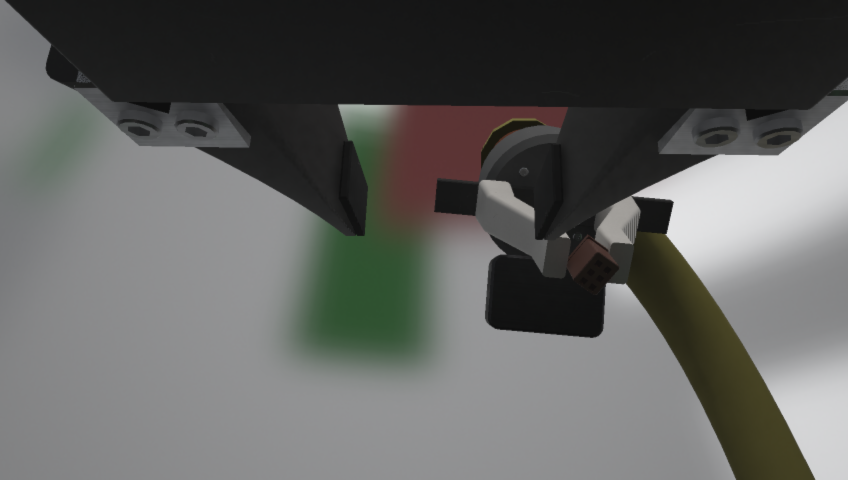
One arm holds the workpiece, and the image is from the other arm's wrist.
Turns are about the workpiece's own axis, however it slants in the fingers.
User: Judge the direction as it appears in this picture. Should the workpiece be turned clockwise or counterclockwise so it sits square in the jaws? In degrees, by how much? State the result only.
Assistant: Counterclockwise, 30°
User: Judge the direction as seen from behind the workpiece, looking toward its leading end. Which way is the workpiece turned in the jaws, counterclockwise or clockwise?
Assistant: Counterclockwise
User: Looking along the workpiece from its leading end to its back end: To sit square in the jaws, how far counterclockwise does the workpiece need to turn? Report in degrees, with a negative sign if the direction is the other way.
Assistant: 30
